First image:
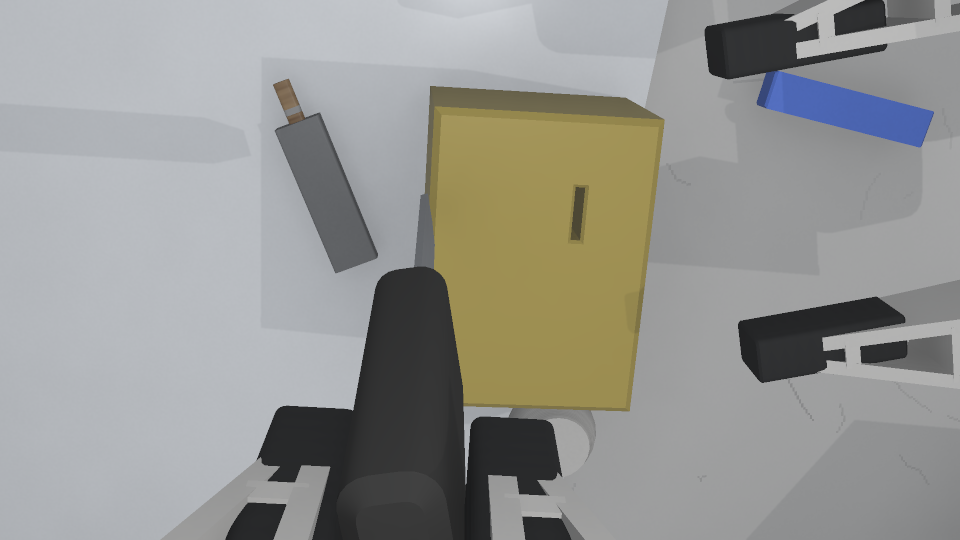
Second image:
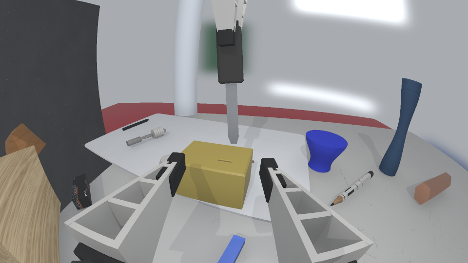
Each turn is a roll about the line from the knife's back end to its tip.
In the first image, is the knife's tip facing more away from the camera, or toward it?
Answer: Away
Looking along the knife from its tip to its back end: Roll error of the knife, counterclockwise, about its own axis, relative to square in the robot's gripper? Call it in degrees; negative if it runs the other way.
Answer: -12
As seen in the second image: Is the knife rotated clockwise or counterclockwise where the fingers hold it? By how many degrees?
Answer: Counterclockwise, 12°
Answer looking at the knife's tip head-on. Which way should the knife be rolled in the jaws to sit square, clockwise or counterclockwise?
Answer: Counterclockwise
